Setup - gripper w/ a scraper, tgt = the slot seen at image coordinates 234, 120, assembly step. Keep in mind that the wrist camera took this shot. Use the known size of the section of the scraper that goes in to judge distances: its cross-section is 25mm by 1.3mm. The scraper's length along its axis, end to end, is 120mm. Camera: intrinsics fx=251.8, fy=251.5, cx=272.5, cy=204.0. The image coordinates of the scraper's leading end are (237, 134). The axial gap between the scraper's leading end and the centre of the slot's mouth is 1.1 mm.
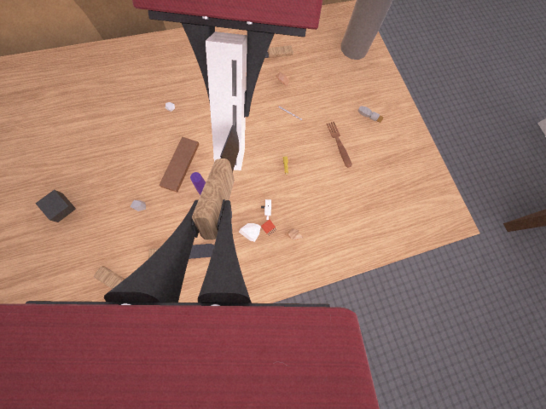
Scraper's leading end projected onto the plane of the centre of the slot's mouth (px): (237, 133)

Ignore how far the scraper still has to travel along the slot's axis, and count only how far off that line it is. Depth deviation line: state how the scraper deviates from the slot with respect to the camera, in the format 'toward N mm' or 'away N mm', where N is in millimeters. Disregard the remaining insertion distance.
away 11.8 mm

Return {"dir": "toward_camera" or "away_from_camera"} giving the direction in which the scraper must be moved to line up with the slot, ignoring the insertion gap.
{"dir": "toward_camera"}

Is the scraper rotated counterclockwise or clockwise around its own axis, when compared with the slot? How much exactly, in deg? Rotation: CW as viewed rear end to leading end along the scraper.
12° counterclockwise

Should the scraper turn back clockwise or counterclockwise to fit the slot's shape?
clockwise

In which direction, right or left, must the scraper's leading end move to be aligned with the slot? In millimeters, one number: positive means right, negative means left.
-5.4

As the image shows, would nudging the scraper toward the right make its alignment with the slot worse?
Yes

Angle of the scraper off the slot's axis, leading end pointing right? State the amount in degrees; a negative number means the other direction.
+2

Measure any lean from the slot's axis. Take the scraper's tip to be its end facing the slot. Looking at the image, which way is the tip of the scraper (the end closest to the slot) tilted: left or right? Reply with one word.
right
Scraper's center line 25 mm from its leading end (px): (232, 147)

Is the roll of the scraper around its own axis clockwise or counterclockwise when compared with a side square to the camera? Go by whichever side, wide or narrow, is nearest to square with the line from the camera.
Counterclockwise
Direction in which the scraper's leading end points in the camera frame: [0.05, -0.67, 0.74]
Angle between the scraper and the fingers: 2°
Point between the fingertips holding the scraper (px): (213, 205)

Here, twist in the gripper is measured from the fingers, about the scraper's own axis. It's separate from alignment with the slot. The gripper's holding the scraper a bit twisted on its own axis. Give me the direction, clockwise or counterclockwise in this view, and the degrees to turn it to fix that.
Clockwise, 7°

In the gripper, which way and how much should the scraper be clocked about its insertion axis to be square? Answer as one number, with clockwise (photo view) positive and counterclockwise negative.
7°
